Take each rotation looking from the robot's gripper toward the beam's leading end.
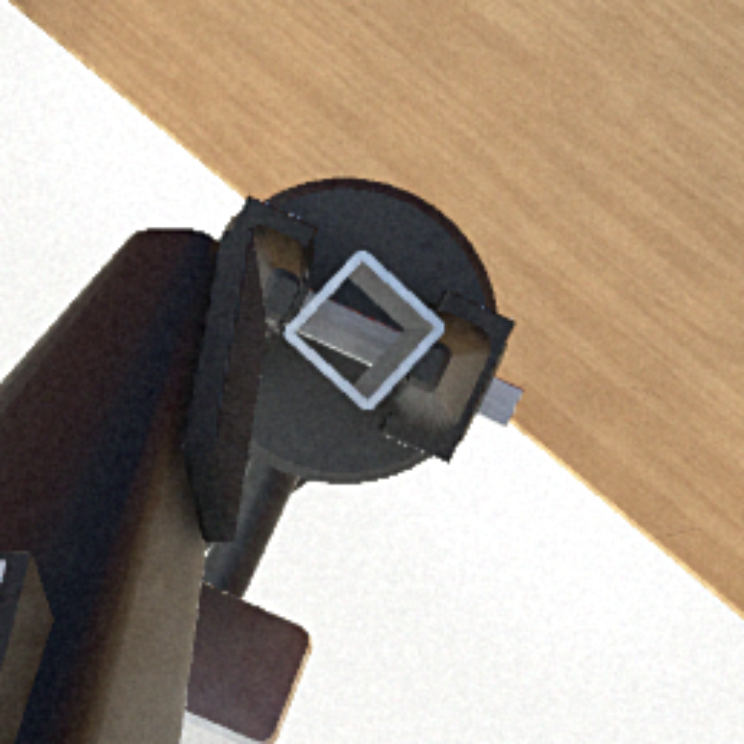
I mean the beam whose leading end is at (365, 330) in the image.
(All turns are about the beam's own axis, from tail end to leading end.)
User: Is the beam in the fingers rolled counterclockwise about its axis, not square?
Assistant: yes
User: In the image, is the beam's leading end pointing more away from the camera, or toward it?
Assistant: toward
